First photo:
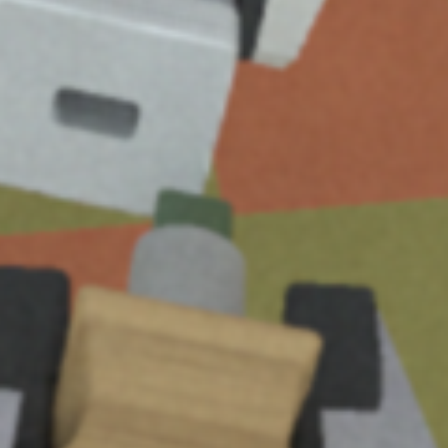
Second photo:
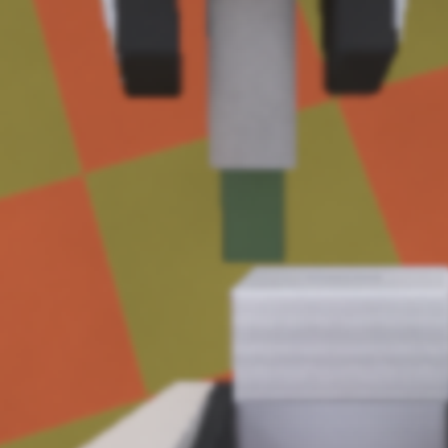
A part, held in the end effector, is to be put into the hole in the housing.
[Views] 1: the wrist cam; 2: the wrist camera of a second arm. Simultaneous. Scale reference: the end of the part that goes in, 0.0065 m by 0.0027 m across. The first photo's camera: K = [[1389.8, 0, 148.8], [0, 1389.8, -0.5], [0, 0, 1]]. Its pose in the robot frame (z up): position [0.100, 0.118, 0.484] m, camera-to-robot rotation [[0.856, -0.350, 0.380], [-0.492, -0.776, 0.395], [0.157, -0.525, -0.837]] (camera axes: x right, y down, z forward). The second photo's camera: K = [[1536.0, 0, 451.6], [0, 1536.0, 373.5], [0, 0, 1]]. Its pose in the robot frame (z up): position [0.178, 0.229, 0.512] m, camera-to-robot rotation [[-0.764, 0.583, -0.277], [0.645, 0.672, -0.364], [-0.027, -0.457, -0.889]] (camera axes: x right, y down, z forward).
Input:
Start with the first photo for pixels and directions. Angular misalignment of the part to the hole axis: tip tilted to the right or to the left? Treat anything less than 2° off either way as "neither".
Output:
neither
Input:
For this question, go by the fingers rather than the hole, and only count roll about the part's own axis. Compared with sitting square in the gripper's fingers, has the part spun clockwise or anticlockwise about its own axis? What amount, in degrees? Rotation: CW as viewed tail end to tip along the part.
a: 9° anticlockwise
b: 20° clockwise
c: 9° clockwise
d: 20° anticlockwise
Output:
c
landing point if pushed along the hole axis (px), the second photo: (254, 269)
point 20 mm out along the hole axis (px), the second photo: (343, 74)
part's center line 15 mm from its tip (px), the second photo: (252, 114)
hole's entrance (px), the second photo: (346, 277)
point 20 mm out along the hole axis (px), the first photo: (69, 219)
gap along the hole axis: 0.9 mm
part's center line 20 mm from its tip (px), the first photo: (183, 328)
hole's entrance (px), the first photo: (95, 113)
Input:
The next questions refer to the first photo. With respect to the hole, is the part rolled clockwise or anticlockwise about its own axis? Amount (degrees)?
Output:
1° anticlockwise
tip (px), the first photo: (193, 207)
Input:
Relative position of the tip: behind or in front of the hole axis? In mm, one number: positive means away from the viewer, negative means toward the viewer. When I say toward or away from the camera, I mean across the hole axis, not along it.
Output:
6.9
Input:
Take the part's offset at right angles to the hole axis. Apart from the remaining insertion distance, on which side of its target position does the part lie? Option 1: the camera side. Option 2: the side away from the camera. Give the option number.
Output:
2
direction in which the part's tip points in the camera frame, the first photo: [0.07, -0.30, 0.95]
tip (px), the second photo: (254, 260)
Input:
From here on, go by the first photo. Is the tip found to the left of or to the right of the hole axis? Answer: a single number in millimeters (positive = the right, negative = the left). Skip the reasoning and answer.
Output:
9.4
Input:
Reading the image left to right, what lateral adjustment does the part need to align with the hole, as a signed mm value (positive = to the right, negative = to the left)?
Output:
-9.4 mm
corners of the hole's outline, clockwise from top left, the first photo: (56, 84), (142, 104), (133, 141), (48, 122)
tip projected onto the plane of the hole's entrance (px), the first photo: (193, 202)
